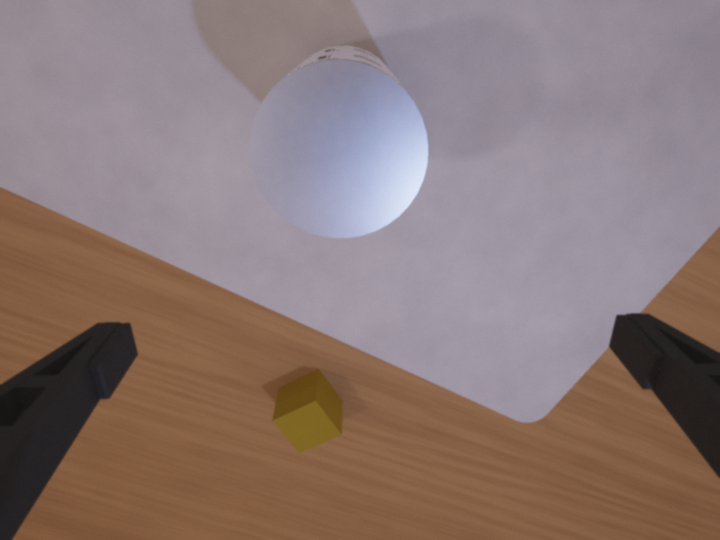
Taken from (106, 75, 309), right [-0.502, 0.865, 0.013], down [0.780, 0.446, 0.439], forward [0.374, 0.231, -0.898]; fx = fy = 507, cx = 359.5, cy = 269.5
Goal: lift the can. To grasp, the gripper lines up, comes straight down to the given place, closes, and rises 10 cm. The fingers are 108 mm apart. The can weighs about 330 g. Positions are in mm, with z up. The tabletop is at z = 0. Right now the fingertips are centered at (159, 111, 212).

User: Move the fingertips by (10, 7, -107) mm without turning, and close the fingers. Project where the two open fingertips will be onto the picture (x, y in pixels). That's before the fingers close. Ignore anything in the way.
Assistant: (240, 220) and (493, 216)

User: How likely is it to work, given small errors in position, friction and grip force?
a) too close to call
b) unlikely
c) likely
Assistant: b
